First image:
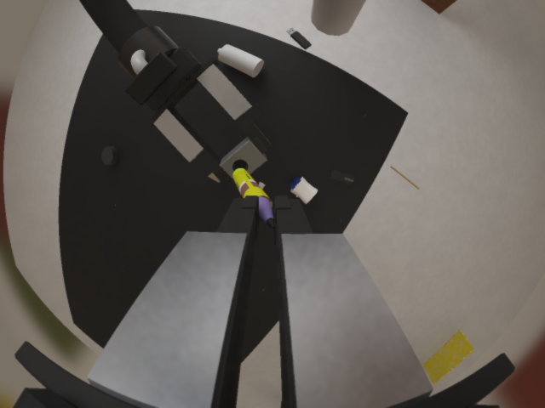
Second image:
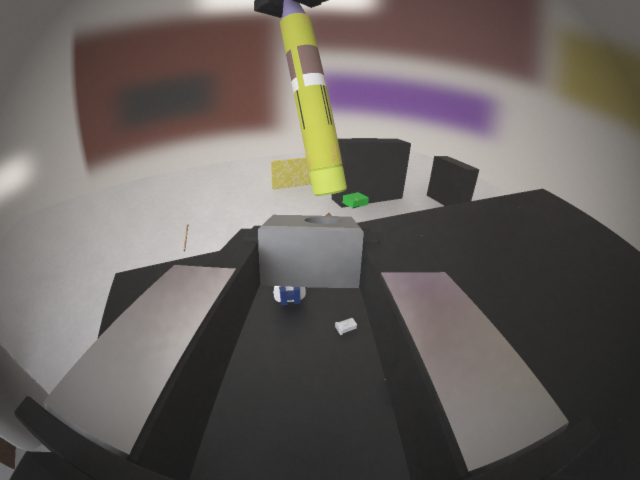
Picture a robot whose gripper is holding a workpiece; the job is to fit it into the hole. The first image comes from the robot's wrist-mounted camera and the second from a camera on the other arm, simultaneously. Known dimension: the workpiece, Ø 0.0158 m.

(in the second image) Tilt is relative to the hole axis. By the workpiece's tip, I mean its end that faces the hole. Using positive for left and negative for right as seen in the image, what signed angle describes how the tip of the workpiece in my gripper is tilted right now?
-12°

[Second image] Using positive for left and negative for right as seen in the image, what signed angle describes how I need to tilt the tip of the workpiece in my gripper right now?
12°

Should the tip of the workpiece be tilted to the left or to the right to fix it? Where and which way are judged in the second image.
The tip should be tilted to the left.

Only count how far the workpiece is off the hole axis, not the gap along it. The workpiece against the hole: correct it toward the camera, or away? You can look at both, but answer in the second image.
toward the camera

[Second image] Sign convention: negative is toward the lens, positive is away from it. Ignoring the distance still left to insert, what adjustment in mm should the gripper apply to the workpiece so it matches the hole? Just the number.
-4.1

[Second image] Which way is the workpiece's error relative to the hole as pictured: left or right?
Right
